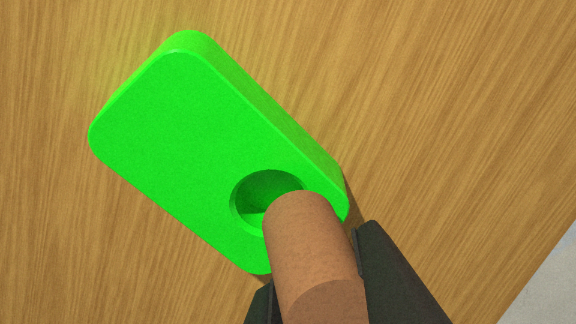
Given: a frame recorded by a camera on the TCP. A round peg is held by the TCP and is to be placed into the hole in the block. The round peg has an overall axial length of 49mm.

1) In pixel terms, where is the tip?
(298, 223)
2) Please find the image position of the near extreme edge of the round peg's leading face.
(297, 190)
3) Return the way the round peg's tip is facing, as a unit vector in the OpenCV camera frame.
[-0.17, -0.40, 0.90]
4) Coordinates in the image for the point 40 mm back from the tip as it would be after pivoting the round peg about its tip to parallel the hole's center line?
(305, 310)
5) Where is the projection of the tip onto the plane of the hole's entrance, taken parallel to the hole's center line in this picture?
(297, 205)
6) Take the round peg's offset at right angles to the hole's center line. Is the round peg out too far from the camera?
Yes
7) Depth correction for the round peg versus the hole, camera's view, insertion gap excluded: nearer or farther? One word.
nearer
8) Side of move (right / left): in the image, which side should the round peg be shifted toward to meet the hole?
Left
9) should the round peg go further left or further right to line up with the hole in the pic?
further left
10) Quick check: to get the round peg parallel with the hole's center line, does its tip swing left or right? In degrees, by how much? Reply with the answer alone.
Right, 8 degrees
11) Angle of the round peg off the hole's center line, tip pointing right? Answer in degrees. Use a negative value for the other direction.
-8
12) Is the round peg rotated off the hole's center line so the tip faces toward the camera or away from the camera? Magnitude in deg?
Away, 6 degrees
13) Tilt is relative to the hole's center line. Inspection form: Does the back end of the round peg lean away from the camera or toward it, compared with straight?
The back end leans 6° toward the camera.
